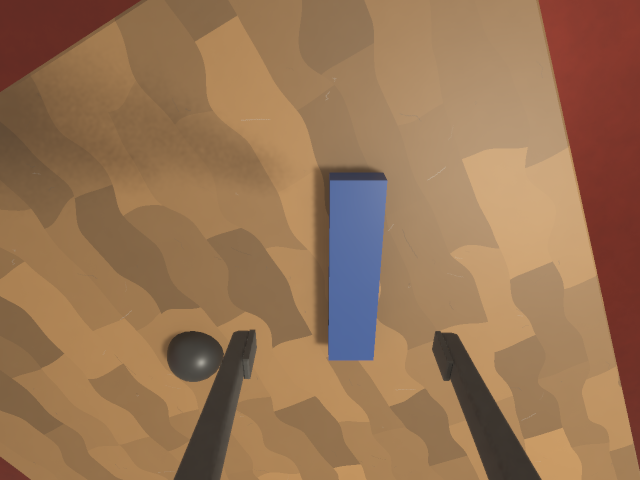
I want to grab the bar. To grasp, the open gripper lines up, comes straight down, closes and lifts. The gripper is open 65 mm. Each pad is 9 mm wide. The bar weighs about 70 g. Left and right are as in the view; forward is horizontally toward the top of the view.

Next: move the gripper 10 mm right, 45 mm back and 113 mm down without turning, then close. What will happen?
It's held firmly, and lifts cleanly.

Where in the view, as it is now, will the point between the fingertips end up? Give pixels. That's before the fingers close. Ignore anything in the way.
(348, 279)

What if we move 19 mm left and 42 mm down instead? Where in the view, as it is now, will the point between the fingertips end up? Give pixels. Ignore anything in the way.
(299, 277)

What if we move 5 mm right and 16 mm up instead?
(361, 371)

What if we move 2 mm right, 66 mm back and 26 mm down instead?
(343, 408)

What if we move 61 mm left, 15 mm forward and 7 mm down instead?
(178, 293)

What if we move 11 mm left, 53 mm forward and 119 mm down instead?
(316, 131)

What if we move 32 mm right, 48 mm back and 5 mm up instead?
(419, 439)

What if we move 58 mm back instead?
(341, 444)
